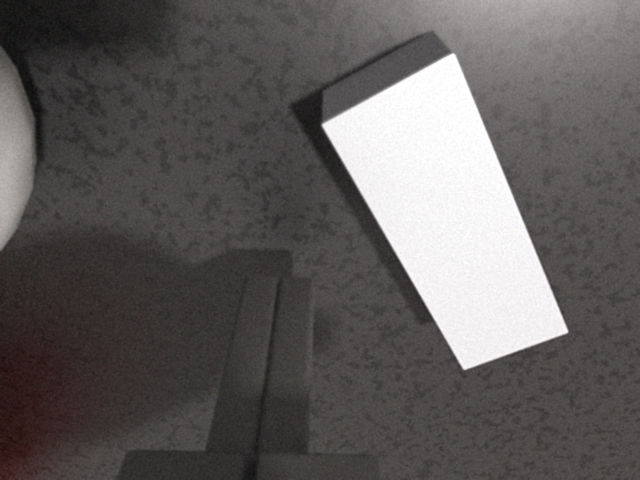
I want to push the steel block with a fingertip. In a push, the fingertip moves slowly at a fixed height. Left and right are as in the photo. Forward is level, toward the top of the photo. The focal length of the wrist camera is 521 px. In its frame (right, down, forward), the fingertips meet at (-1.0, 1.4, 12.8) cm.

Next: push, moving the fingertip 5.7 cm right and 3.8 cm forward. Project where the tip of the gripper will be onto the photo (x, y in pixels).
(547, 154)

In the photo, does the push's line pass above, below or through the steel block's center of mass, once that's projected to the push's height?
Above it

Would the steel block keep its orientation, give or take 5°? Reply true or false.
false

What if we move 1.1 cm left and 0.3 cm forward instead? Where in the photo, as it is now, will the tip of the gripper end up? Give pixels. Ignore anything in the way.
(232, 287)

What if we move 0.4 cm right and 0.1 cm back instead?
(294, 301)
